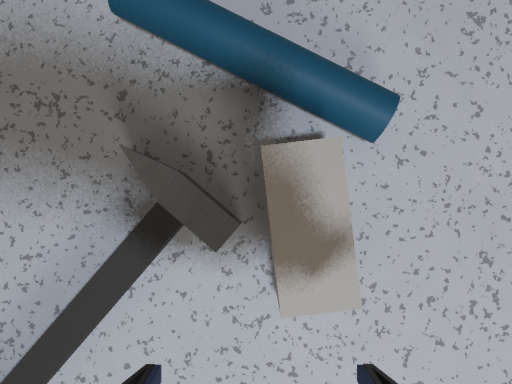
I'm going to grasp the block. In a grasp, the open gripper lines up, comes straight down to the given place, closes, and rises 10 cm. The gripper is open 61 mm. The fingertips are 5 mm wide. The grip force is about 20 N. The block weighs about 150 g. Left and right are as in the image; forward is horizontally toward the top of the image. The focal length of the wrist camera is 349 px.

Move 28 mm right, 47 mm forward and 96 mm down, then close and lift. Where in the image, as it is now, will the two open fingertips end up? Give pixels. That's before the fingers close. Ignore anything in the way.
[254, 209] and [358, 209]

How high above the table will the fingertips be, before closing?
22 mm

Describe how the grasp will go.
It's held firmly, and lifts cleanly.

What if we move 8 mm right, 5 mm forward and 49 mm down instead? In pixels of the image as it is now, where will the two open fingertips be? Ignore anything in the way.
[209, 307] and [343, 307]

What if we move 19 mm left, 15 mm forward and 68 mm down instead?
[161, 275] and [280, 275]

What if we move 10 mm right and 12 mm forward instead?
[192, 334] and [387, 334]

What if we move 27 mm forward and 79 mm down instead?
[202, 249] and [315, 249]

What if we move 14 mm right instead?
[207, 372] and [402, 372]

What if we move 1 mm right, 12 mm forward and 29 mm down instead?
[185, 306] and [339, 305]
